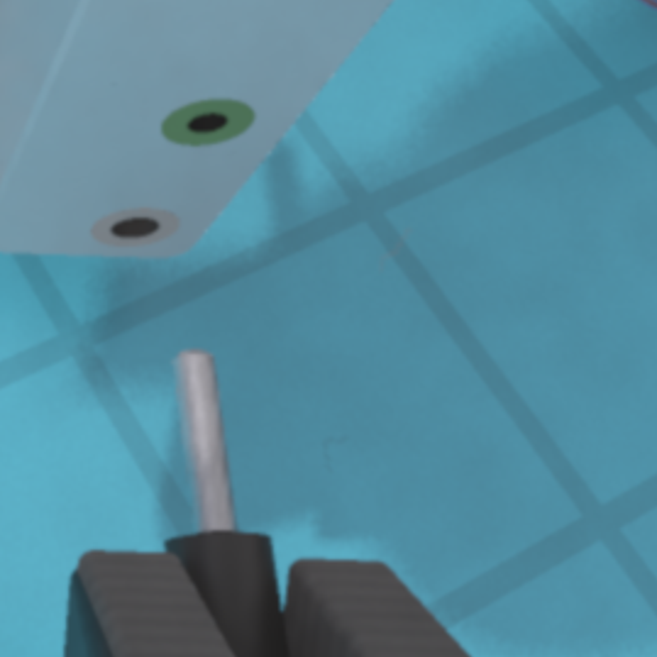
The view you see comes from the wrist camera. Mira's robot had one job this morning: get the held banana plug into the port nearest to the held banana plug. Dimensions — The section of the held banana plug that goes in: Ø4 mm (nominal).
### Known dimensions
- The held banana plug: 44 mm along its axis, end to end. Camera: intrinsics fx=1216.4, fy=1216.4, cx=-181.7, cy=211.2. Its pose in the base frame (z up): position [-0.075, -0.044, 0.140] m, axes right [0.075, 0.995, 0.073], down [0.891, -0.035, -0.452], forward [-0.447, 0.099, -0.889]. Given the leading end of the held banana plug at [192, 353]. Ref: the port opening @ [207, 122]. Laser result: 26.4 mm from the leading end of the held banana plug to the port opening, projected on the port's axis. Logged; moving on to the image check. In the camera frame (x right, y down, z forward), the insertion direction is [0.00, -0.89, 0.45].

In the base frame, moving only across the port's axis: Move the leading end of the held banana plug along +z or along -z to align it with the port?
+z
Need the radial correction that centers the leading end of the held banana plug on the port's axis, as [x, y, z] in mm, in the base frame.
[0.4, 5.0, 0.7]
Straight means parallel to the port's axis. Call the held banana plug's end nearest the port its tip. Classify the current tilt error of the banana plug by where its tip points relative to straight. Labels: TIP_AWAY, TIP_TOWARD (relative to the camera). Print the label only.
TIP_TOWARD
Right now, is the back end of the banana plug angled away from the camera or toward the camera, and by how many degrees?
Away from the camera, 3 degrees
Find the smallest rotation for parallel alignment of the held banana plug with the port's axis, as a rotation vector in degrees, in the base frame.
[0, -3, 0]
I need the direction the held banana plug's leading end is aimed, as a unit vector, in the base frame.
[-1.00, 0.07, 0.05]
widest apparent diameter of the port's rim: 42 px
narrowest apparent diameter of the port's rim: 20 px
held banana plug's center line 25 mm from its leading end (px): [227, 619]
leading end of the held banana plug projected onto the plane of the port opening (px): [159, 124]
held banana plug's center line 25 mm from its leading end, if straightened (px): [230, 617]
